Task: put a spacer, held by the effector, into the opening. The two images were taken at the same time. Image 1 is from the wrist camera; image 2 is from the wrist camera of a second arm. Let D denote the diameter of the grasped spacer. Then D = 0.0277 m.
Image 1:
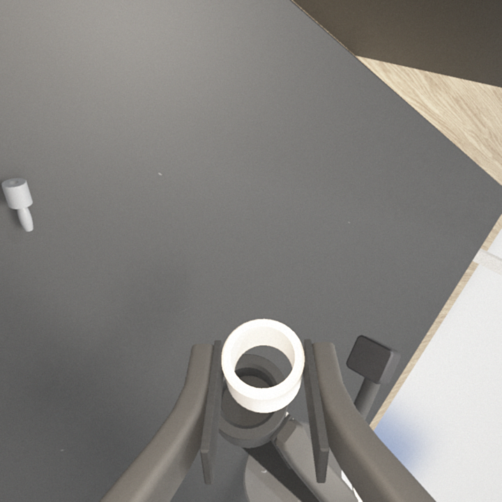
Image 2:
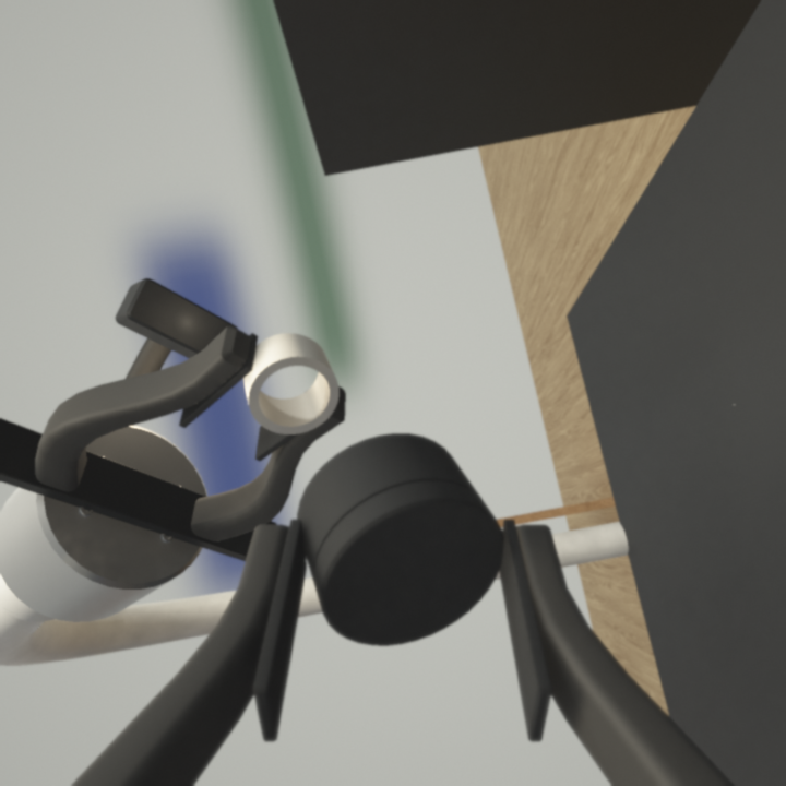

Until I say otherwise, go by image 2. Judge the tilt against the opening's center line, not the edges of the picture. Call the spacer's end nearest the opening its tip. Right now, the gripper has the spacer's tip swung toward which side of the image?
Left
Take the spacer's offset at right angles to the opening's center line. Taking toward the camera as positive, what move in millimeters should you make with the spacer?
-3.4 mm
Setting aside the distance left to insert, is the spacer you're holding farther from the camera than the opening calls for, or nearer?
Nearer
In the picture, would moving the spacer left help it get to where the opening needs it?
No
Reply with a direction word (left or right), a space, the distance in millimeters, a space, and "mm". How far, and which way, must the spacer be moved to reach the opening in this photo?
right 9.6 mm
